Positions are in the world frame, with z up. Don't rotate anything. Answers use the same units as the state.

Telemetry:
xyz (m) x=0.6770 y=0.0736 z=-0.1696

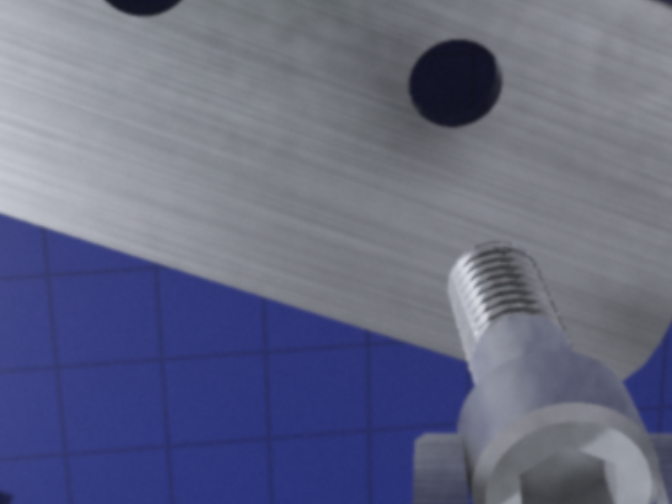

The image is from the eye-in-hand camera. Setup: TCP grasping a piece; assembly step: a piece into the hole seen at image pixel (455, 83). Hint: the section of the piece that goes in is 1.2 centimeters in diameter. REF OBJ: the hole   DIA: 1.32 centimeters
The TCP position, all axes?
x=0.6770 y=0.0736 z=-0.1696
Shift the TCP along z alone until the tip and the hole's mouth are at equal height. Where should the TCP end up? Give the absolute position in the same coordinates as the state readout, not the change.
x=0.6770 y=0.0736 z=-0.1920
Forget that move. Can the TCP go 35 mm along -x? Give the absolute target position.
x=0.6420 y=0.0736 z=-0.1696
